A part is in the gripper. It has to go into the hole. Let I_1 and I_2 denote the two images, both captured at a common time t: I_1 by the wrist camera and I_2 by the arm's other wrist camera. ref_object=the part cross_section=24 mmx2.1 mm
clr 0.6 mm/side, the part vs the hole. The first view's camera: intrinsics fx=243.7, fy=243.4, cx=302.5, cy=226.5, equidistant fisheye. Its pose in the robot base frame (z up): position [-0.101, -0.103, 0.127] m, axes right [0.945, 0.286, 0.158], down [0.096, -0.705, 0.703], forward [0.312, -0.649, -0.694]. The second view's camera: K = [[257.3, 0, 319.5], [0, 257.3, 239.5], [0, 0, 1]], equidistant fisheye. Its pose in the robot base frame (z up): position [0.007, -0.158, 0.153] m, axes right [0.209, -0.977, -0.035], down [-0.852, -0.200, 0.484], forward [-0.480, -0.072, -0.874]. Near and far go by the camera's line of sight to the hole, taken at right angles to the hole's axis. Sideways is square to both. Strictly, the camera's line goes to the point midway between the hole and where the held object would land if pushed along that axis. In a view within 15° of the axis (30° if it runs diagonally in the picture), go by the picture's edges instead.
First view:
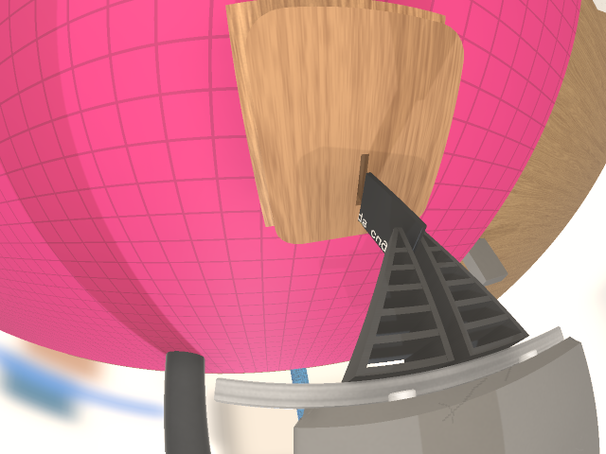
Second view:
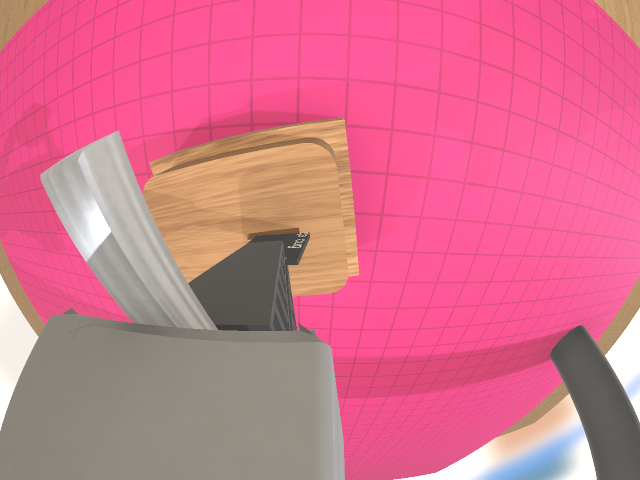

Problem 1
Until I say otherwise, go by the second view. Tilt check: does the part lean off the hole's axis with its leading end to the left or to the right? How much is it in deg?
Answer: Right, 7 degrees
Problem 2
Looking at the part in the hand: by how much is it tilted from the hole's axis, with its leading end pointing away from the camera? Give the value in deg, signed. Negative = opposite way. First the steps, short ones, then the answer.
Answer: Leading end at (282, 236)
10 mm back along its center line: (277, 243)
If it were straight, that would be at (278, 248)
The difference has a component of 3.8 px nearer to the camera
At about 2.12 px/mm, that's 3.8 / 2.12 = 1.8 mm
Its back end leans asin(1.8 / 10) = 10° that way, so its leading end points further from the camera
=> 10
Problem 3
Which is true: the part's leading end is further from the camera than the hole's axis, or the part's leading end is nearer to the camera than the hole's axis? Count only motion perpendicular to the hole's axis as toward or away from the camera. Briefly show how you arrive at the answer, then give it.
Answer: The second view: leading end at (282, 236), hole at (272, 233)
The first view: leading end at (363, 197), hole at (362, 181)
Let g be the gap along the axis, d the offset away from the second view's camera, and s the offset to the right in the second view
s ≈ 4.7 mm
In the second view it looks -0.9 mm out along the axis: 0.5 g + 0.86 d - 0.03 s = -0.9
In the first view it looks 5.9 mm out along the axis: 0.66 g - 0.66 d + 0.36 s = 5.9
Solving: g = 3.5 mm, d = -2.9 mm
=> Nearer
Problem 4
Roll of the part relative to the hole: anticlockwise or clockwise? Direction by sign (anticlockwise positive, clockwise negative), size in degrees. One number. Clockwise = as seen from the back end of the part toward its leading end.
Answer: -3
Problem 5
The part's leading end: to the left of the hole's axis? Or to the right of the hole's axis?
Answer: Right
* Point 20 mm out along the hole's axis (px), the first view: (381, 214)
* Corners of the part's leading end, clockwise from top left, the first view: (365, 172), (370, 171), (361, 218), (357, 220)
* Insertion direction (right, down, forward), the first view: [-0.16, -0.70, 0.69]
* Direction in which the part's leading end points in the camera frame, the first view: [-0.37, -0.64, 0.67]
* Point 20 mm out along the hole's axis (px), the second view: (262, 258)
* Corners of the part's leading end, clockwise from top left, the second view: (256, 235), (309, 232), (310, 237), (257, 240)
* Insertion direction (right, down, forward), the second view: [0.03, -0.48, 0.87]
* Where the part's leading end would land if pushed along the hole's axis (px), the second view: (284, 232)
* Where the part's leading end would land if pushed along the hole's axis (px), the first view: (360, 192)
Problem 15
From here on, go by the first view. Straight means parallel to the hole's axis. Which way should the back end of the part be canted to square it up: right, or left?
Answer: It should be canted left.
